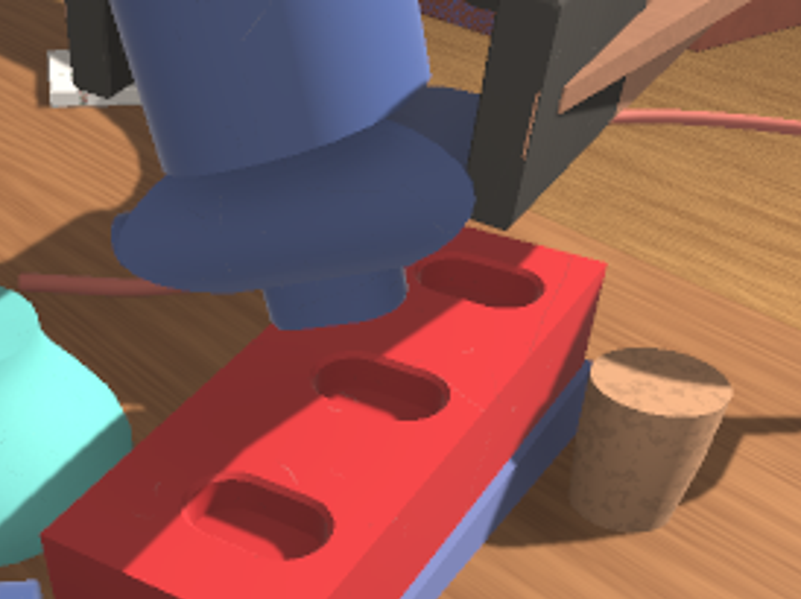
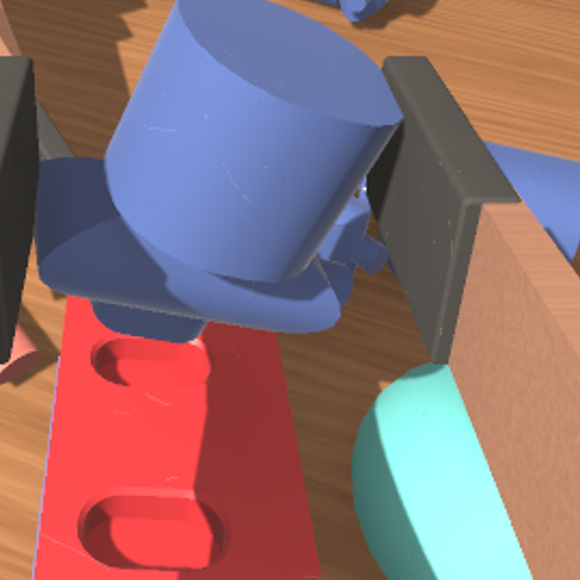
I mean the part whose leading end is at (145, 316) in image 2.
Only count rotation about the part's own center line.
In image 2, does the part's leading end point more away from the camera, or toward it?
Away
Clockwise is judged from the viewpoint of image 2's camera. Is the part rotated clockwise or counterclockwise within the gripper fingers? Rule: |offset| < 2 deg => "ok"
Counterclockwise
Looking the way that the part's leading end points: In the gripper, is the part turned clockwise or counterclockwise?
Counterclockwise
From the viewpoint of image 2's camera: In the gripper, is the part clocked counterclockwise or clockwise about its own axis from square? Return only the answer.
Counterclockwise
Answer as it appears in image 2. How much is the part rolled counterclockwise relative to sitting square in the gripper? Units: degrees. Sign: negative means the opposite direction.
11
